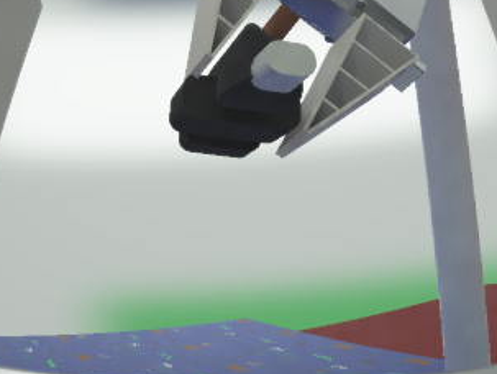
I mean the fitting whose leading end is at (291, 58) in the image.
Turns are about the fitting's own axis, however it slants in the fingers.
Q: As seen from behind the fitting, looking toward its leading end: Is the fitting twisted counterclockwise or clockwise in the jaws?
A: Clockwise

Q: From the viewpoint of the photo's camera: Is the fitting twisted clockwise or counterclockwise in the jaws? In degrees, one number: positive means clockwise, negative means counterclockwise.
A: -32

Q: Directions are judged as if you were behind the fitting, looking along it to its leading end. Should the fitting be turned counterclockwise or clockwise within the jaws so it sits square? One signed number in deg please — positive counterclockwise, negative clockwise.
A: 32
